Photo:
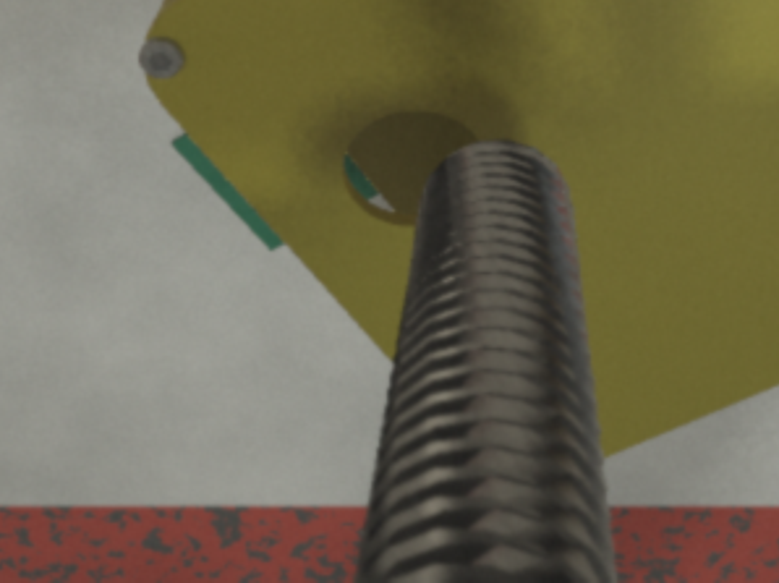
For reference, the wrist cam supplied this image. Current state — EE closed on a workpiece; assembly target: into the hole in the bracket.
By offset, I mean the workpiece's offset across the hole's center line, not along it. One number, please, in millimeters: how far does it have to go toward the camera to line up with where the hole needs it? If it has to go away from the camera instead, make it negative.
-4.4 mm
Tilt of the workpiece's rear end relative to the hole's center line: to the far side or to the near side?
Near side
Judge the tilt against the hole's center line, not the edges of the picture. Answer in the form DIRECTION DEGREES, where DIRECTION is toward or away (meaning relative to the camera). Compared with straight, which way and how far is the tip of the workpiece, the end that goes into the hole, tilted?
away 14
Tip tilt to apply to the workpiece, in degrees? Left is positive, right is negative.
+5°
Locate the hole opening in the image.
(415, 170)
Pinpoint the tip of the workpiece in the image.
(496, 207)
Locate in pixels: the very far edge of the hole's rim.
(420, 226)
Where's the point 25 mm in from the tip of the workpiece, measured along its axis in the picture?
(493, 313)
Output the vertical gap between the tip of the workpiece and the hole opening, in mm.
14.1 mm
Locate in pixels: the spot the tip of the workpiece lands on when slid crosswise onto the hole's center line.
(416, 238)
